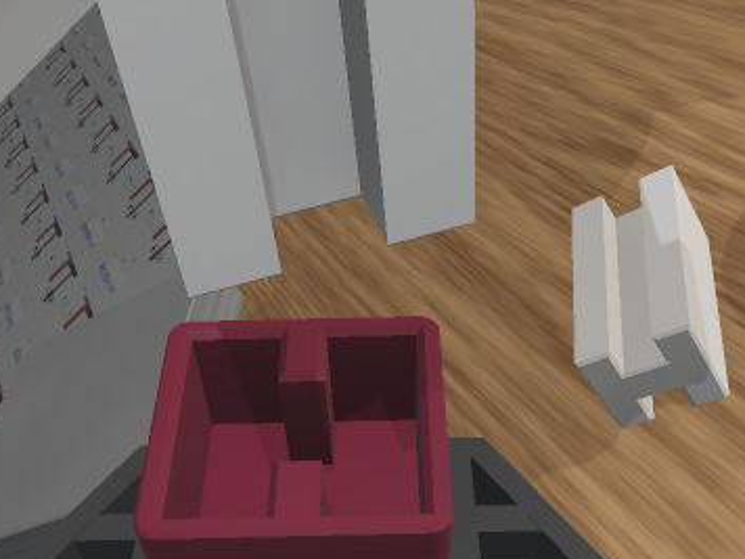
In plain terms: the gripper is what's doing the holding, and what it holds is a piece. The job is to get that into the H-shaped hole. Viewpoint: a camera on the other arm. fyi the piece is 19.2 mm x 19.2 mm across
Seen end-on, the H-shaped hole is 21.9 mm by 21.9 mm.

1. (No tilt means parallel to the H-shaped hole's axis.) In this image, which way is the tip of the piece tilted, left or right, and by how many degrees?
Right, 3.4 degrees
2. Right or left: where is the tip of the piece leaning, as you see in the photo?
right
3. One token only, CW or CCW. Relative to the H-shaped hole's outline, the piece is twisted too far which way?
CCW
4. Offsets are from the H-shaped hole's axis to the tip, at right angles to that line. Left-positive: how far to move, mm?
2 mm
